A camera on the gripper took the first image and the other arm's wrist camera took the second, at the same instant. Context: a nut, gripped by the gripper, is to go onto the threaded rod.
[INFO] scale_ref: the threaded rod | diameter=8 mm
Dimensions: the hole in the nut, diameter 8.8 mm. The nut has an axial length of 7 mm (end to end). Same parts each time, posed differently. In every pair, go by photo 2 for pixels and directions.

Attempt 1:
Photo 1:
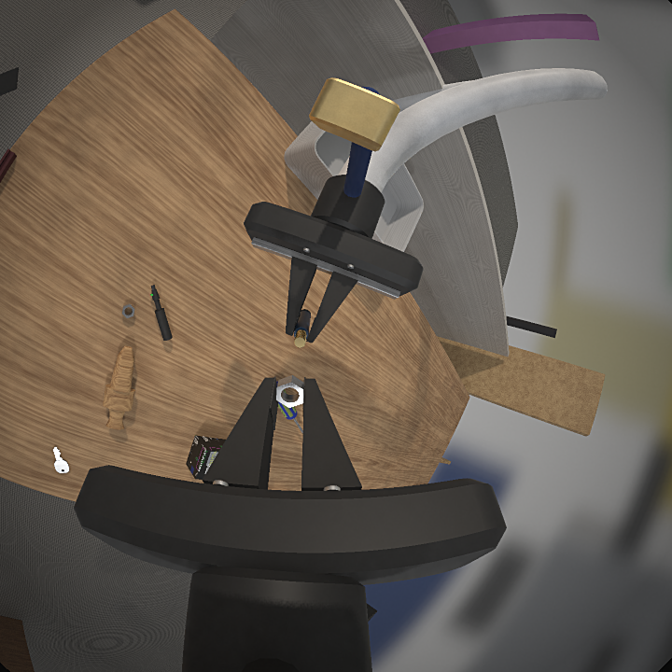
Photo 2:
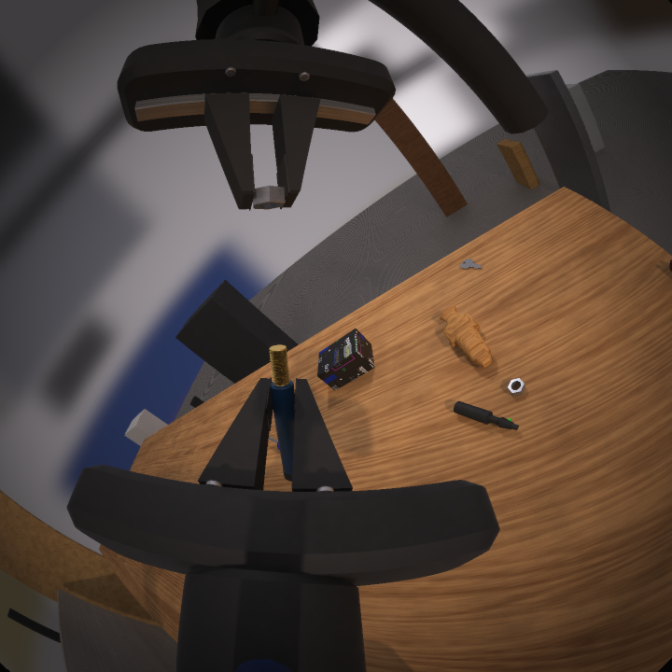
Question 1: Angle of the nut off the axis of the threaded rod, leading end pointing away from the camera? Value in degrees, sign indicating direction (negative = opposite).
-4
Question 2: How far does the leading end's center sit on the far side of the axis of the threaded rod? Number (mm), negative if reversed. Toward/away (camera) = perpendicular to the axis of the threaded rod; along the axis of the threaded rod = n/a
2
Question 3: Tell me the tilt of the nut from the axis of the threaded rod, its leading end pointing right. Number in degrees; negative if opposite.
1
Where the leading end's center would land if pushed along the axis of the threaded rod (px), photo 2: (278, 346)
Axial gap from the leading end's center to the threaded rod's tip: 61 mm

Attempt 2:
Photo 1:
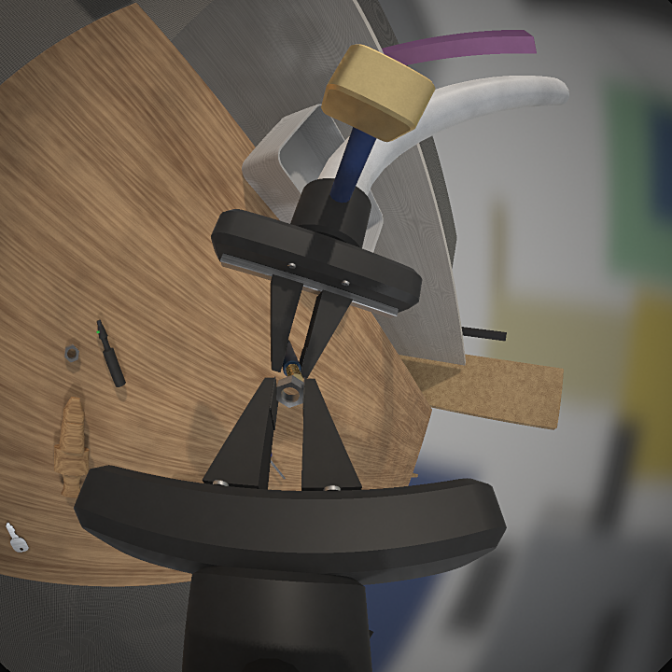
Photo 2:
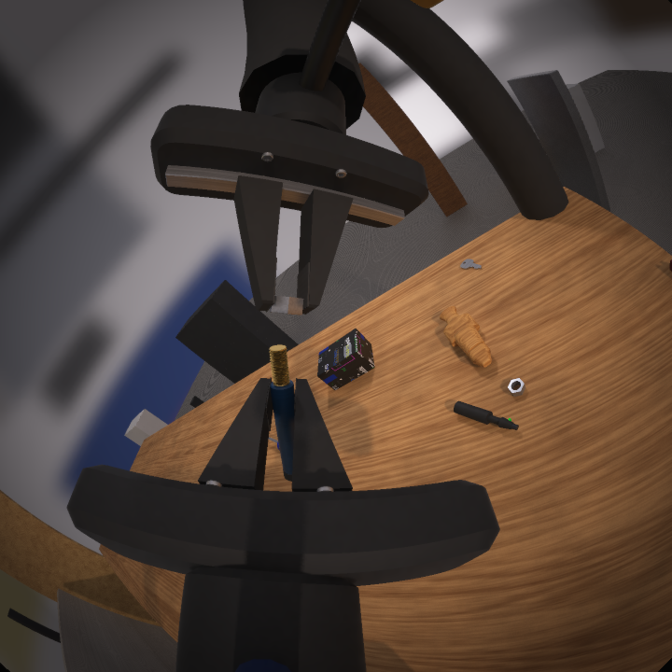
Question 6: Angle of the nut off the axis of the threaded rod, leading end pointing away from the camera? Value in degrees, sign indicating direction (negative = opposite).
-11
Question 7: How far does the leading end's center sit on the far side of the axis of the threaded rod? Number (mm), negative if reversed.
-2
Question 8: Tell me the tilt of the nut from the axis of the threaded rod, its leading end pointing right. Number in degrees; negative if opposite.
-10
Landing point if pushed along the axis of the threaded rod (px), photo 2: (288, 347)
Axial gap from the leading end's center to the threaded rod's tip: 15 mm

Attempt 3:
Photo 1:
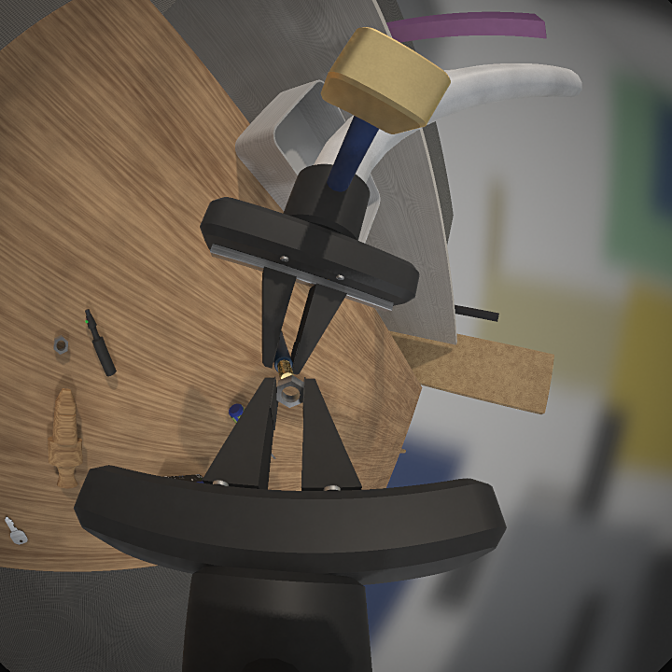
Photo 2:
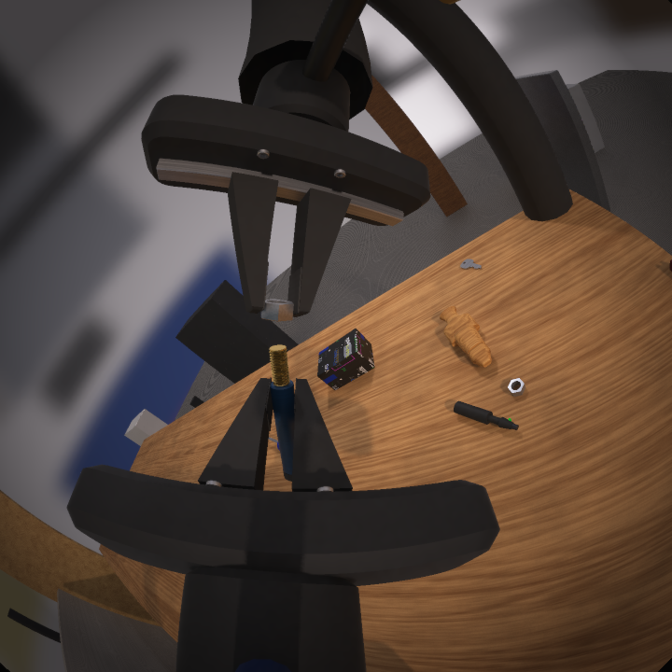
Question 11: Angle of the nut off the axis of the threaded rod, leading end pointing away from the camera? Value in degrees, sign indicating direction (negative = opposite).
-1
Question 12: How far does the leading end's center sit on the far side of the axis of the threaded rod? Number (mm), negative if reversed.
-2
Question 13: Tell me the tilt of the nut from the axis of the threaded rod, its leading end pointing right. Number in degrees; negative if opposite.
-9
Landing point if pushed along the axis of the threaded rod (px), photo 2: (278, 348)
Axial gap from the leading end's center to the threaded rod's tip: 14 mm

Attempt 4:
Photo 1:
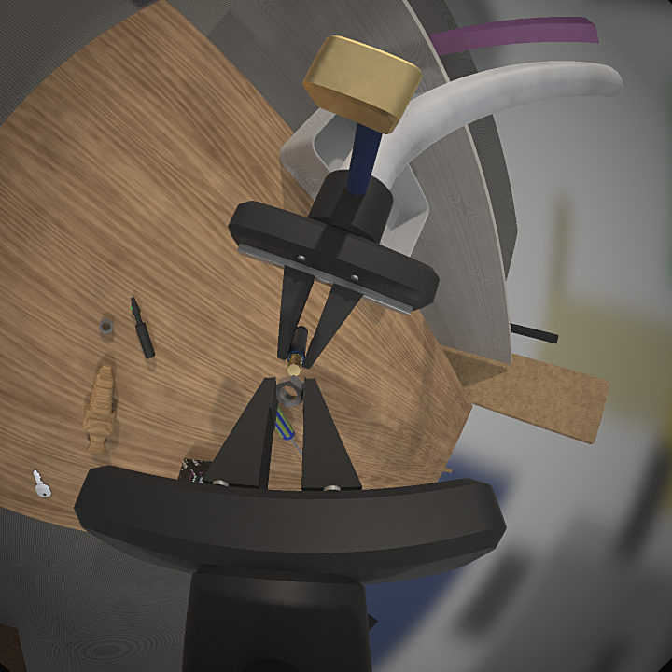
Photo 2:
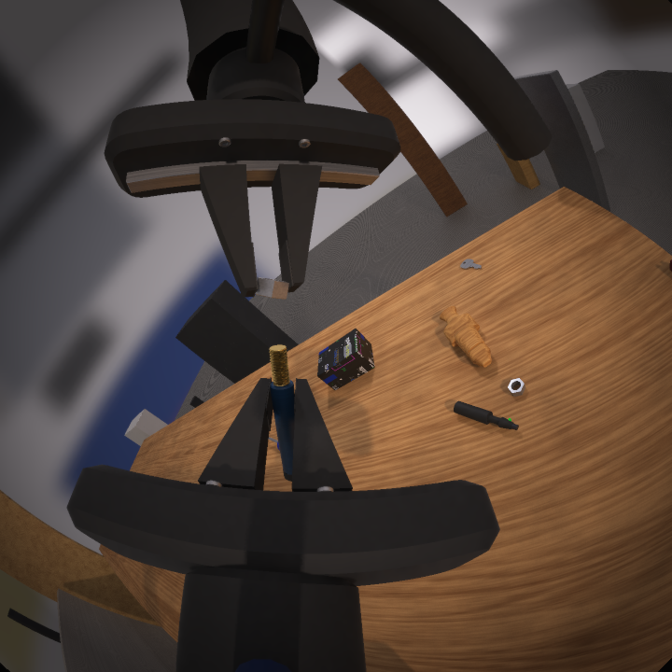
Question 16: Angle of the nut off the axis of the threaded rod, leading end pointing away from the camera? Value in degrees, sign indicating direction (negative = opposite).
-2
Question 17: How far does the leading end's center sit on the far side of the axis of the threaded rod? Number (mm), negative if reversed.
-1
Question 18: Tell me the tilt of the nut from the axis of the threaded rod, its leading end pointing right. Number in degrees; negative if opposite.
-14
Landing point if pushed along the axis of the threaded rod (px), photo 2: (275, 348)
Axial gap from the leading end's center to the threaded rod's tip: 23 mm

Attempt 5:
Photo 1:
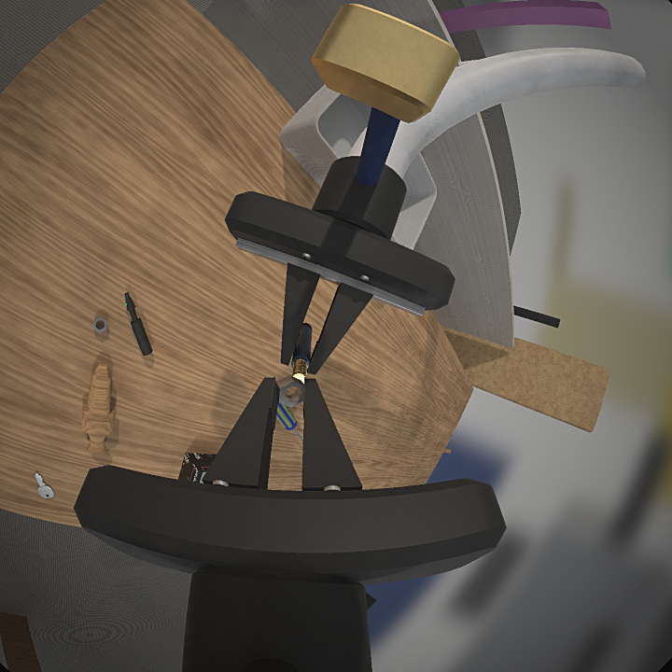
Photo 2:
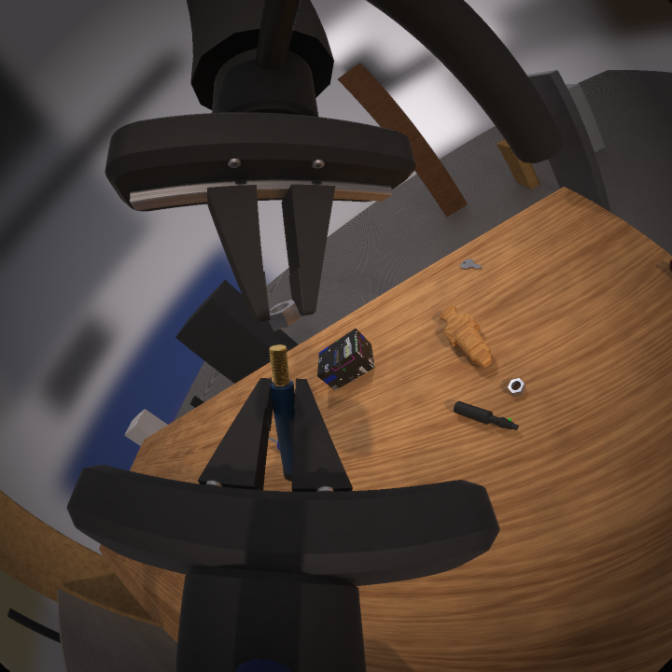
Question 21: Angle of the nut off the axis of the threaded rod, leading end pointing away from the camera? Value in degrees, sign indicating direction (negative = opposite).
5
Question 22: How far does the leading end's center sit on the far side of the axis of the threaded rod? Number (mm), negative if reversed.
-1
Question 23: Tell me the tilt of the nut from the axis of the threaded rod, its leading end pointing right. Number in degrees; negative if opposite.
21
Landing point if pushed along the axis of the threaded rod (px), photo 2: (288, 347)
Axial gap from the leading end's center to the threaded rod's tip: 11 mm

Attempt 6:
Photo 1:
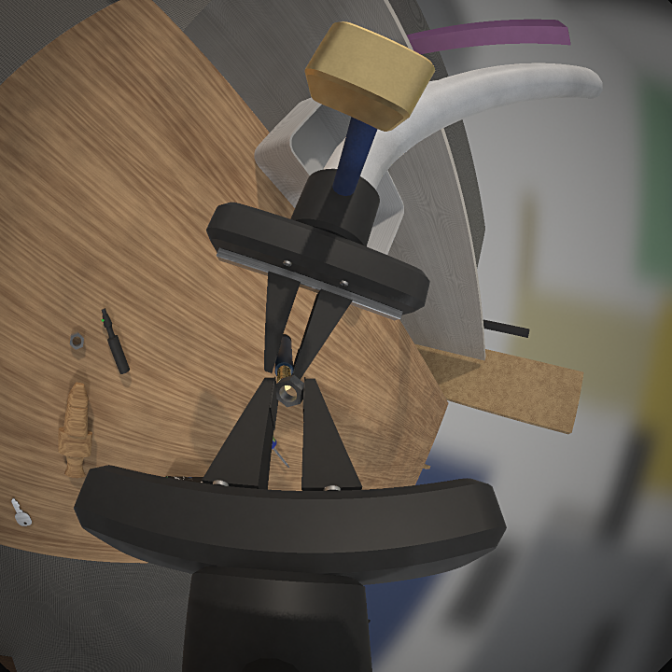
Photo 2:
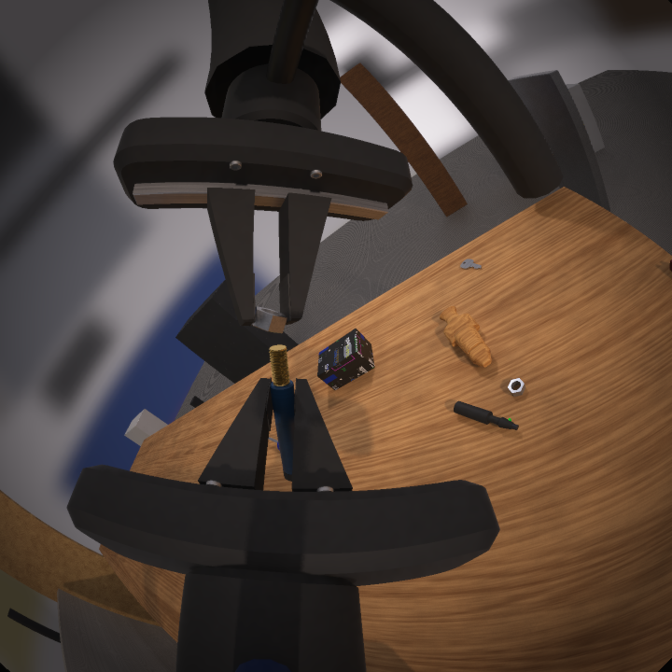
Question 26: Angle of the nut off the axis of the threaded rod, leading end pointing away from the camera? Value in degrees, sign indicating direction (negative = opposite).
-2
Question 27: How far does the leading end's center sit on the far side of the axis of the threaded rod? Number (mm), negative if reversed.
-4
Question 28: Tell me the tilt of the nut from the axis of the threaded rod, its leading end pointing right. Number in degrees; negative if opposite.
-22
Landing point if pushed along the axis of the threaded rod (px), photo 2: (269, 351)
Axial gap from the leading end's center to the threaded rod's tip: 10 mm
